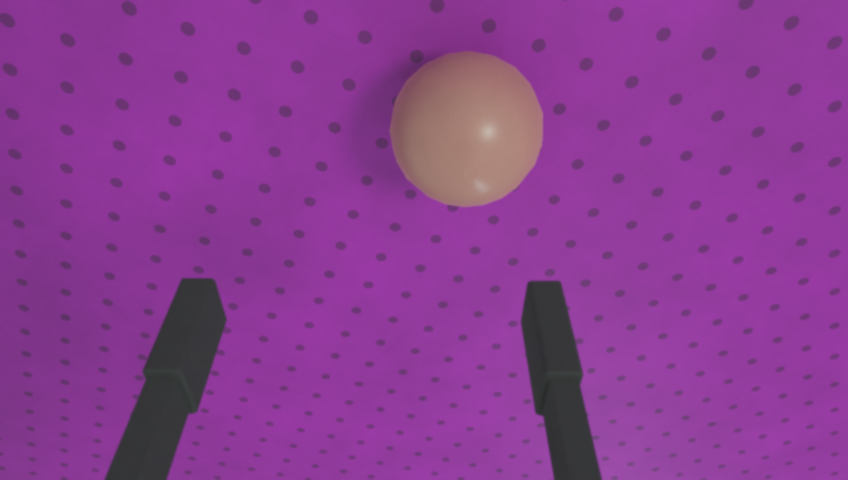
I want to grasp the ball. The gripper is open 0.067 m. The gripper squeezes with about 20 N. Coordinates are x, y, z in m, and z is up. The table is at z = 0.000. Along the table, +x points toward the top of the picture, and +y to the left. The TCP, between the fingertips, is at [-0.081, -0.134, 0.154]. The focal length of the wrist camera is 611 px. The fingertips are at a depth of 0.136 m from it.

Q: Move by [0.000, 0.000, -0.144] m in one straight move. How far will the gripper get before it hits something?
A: About 0.104 m

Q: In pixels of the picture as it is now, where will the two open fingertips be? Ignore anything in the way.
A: [311, 37] and [478, 39]

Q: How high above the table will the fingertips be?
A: 0.010 m

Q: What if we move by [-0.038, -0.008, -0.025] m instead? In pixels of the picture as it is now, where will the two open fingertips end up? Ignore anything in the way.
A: [298, 327] and [527, 329]

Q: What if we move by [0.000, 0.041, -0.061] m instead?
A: [136, 150] and [361, 152]

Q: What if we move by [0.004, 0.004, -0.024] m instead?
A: [224, 219] and [495, 221]

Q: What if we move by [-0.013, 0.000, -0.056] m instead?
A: [276, 193] and [496, 195]
